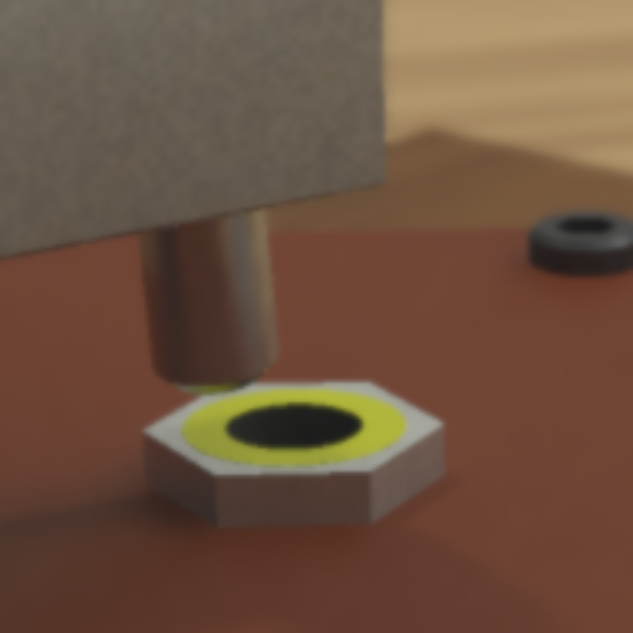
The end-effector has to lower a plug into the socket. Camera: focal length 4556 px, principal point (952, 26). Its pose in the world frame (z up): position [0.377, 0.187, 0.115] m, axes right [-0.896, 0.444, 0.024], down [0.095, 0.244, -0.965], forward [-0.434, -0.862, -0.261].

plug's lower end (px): (217, 375)
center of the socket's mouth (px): (294, 427)
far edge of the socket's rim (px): (293, 403)
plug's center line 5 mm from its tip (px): (206, 271)
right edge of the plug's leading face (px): (261, 370)
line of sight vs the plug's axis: 65°
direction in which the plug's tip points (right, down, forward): [0.04, 0.93, 0.37]
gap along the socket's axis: 3 mm
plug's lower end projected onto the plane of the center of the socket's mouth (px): (218, 445)
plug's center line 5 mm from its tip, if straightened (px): (215, 266)
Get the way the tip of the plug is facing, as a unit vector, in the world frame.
[-0.11, -0.08, -0.99]
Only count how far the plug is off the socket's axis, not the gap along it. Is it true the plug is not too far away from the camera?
Yes
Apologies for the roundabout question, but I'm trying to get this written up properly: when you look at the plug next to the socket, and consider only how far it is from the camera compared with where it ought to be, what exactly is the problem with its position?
It's too close to the camera
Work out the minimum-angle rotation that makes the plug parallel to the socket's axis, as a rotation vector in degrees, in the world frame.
[4, -6, 0]
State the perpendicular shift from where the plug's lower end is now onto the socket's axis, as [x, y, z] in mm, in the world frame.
[-3.8, -0.9, 0.0]
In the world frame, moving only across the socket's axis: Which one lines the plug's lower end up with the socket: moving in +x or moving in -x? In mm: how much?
-x, 4 mm
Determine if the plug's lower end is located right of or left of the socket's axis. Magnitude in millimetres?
left, 3 mm
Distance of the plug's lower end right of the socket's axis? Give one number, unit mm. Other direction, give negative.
-3
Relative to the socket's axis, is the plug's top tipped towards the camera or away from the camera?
towards
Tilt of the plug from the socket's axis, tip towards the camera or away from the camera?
away
